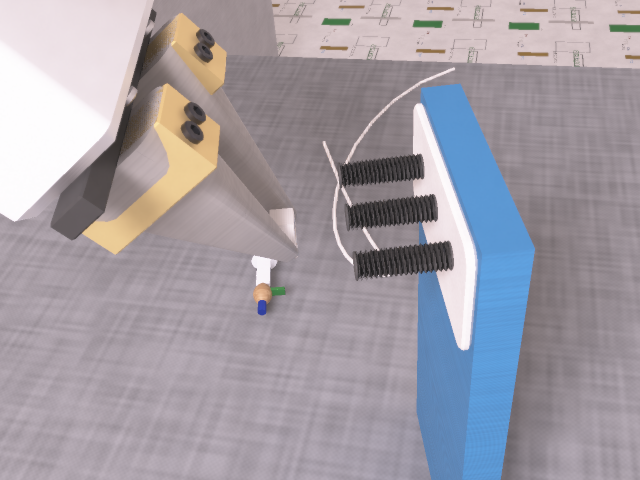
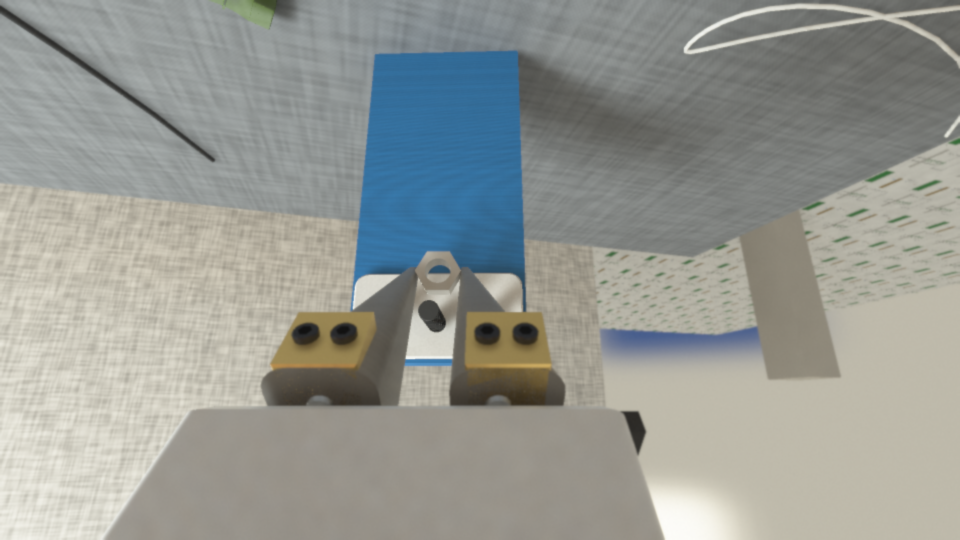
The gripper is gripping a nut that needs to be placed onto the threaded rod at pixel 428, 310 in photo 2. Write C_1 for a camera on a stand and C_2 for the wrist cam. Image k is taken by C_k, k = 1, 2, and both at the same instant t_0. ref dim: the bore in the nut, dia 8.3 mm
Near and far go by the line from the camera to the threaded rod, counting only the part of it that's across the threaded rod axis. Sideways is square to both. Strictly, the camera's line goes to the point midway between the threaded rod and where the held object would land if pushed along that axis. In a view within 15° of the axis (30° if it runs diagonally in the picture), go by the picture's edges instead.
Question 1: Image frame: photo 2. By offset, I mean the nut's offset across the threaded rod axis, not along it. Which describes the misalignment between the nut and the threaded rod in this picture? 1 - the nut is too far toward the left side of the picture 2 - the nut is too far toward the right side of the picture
2
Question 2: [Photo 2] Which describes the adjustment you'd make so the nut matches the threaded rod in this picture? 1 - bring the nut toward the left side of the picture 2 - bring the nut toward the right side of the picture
1
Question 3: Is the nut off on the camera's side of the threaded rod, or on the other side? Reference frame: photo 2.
the other side
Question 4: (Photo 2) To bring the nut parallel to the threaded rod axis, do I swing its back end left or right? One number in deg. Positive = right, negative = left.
-1
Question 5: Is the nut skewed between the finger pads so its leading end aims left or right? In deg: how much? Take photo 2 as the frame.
0°
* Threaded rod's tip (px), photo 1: [345, 217]
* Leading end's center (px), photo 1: [295, 233]
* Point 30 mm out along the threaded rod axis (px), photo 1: [237, 229]
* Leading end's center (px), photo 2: [439, 276]
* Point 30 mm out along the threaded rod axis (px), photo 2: [413, 287]
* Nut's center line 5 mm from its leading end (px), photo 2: [438, 272]
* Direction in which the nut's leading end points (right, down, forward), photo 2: [0.00, 0.31, 0.95]
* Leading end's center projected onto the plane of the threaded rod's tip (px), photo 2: [444, 288]
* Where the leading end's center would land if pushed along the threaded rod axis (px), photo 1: [345, 227]
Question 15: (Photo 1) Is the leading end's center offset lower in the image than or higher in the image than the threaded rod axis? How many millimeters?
3 mm lower
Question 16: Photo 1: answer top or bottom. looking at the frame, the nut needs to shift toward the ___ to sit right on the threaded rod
top
